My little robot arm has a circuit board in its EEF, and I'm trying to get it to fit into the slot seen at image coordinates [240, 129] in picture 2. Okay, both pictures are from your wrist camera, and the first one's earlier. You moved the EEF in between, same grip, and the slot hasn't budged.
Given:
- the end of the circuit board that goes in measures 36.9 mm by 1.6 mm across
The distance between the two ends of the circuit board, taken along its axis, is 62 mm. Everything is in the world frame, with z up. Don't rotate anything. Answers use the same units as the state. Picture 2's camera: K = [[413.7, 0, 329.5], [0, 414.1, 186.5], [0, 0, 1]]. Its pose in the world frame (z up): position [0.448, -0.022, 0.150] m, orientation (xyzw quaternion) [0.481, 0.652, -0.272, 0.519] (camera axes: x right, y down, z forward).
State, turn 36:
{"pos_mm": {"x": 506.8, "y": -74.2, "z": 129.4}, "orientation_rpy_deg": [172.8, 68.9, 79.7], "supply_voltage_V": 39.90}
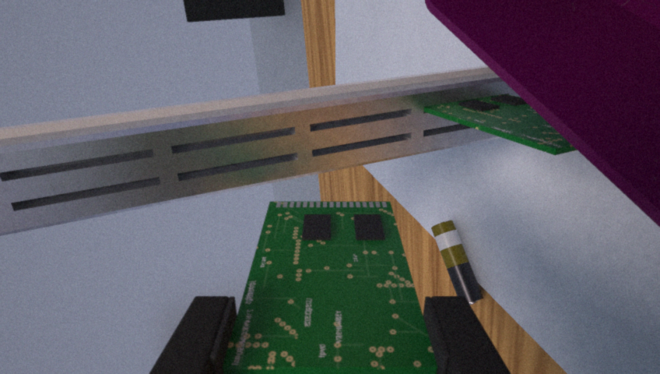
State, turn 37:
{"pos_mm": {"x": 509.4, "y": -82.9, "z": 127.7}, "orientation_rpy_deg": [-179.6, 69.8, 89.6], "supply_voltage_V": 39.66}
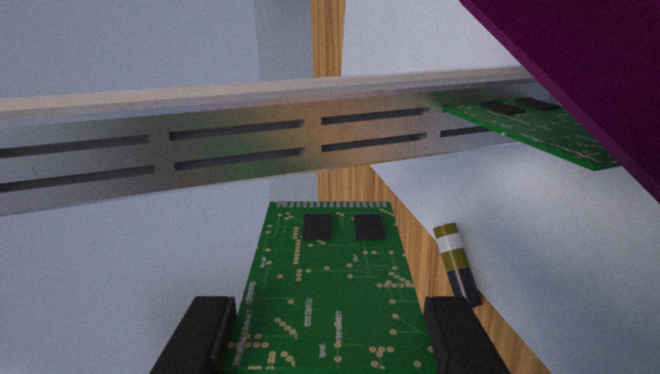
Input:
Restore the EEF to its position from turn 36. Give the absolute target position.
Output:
{"x": 506.8, "y": -74.2, "z": 129.4}
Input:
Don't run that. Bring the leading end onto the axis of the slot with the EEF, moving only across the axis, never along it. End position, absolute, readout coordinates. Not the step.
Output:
{"x": 485.4, "y": -82.9, "z": 151.7}
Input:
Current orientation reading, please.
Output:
[-179.6, 69.8, 89.6]
